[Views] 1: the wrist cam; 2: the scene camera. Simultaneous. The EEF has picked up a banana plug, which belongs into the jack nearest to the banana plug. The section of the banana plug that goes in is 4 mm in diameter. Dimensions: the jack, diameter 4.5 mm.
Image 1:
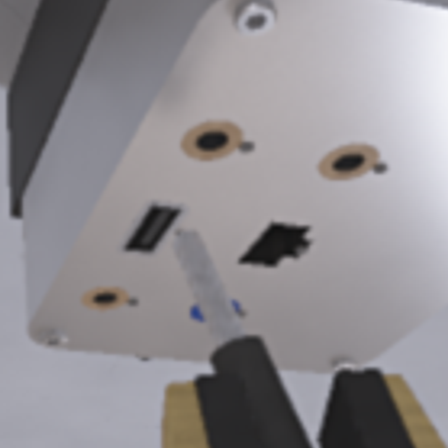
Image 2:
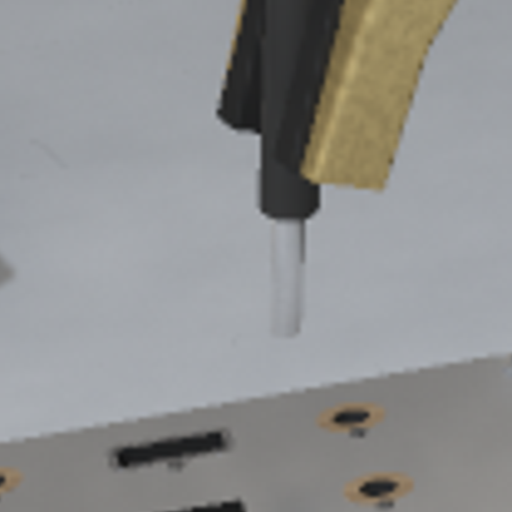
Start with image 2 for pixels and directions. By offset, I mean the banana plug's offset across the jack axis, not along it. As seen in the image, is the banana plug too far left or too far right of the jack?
Too far left

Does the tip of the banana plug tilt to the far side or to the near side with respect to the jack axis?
Far side

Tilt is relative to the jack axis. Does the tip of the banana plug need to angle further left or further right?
Further right

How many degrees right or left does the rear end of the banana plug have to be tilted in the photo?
8° left.

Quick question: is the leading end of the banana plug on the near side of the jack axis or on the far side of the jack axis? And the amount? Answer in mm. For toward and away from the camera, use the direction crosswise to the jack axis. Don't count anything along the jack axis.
1.8 mm to the far side
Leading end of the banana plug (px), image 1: (184, 236)
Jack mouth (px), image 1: (212, 140)
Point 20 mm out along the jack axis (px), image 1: (230, 270)
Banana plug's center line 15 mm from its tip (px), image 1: (226, 330)
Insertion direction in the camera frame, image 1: [-0.04, -0.90, 0.43]
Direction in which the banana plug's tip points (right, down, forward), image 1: [-0.29, -0.85, 0.45]
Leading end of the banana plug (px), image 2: (284, 331)
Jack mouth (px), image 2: (350, 417)
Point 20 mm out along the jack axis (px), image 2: (332, 261)
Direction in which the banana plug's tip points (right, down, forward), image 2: [-0.10, 0.87, 0.48]
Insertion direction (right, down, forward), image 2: [0.07, 0.95, 0.31]
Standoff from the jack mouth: 11.2 mm
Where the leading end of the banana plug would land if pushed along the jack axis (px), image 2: (294, 418)
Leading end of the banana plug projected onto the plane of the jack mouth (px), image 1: (175, 167)

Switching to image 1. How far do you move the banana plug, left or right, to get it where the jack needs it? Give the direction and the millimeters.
5.2 mm right

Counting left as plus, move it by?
-5.2 mm
